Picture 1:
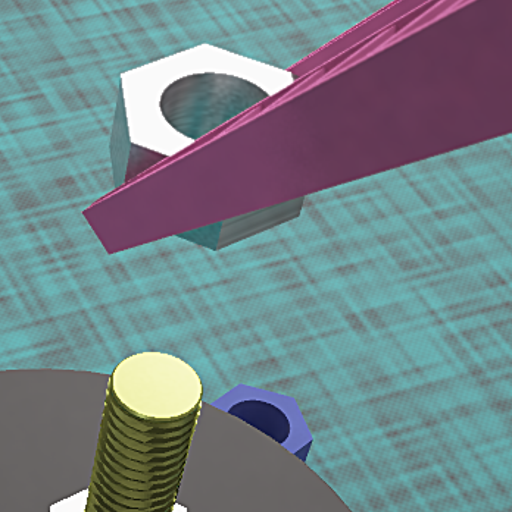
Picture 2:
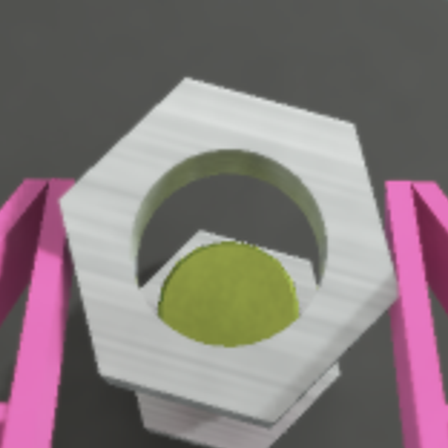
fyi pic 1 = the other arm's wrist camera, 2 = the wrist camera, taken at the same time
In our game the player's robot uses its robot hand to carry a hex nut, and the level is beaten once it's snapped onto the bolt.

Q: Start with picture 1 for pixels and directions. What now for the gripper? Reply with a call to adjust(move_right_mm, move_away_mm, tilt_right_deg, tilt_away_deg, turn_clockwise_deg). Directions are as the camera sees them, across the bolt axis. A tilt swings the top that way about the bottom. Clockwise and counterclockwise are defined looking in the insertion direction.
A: adjust(0.1, 0.0, 0, 0, 0)
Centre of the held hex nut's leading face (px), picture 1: (201, 183)
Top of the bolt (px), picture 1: (156, 384)
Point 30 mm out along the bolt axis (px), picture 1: (197, 203)
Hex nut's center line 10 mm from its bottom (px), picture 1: (218, 110)
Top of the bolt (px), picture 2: (228, 311)
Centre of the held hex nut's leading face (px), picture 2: (228, 265)
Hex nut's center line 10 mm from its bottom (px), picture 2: (229, 247)
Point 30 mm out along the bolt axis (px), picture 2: (228, 271)
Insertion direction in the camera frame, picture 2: [-0.03, 0.27, 0.96]
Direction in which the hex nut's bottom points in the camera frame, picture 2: [-0.03, 0.27, 0.96]
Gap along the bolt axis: 32.9 mm
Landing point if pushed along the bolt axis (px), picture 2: (228, 310)
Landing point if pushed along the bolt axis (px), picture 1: (156, 384)
